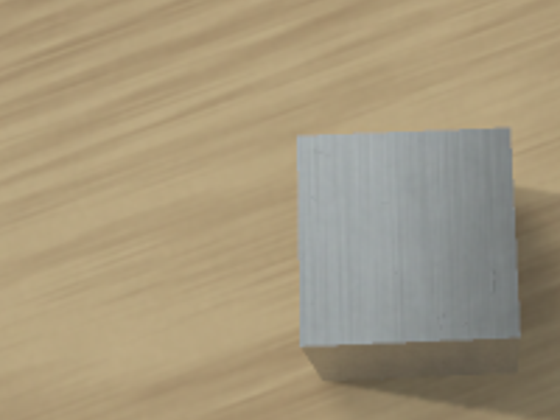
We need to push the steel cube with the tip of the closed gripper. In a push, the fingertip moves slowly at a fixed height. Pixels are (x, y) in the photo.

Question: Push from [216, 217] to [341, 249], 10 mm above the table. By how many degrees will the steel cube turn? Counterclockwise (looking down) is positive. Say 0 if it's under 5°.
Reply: 0
